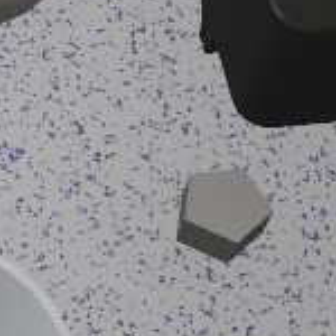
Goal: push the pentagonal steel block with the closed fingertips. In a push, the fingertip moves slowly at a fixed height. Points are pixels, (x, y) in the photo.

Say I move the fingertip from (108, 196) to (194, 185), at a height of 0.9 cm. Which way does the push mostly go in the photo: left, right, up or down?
right

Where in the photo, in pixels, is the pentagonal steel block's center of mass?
(221, 213)

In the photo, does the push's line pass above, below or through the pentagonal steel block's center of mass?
Above it

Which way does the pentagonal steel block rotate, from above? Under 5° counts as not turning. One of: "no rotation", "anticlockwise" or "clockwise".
clockwise
